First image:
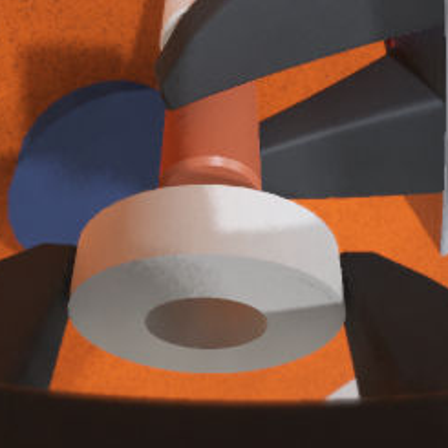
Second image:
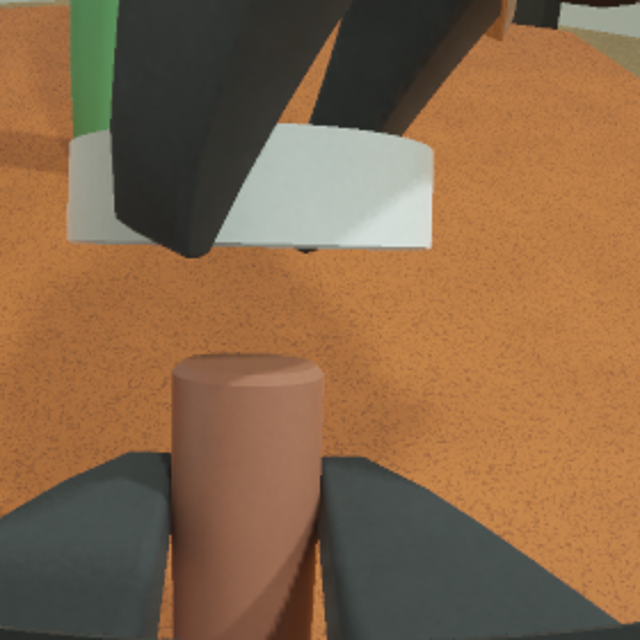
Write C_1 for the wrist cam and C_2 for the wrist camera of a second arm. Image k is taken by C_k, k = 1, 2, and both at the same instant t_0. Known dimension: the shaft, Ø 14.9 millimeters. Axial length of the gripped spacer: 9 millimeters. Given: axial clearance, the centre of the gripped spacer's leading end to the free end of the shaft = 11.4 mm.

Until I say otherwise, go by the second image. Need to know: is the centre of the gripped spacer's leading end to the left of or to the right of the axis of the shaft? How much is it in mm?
0.2 mm left
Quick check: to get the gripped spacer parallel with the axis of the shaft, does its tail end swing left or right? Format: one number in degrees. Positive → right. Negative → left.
0
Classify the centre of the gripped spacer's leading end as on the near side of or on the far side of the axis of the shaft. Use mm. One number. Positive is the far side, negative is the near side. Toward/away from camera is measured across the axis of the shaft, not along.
0.1
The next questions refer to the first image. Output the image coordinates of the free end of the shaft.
(209, 194)
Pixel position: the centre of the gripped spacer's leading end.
(207, 263)
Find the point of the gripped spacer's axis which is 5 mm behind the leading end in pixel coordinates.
(207, 296)
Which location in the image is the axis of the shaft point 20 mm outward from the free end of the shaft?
(206, 320)
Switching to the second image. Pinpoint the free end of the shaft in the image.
(248, 362)
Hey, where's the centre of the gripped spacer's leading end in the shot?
(249, 245)
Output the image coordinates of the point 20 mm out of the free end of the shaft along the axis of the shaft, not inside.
(253, 155)
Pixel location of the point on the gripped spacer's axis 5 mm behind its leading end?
(250, 193)
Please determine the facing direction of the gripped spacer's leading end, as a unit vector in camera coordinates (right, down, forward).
[-0.02, 0.99, 0.10]
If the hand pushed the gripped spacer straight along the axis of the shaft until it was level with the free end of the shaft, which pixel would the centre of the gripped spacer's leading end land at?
(246, 362)
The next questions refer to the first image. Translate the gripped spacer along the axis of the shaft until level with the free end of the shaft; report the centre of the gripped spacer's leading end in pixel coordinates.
(209, 195)
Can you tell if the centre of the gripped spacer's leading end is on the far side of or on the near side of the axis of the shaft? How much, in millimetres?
0.2 mm to the far side
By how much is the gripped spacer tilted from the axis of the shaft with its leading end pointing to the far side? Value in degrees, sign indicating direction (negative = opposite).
0
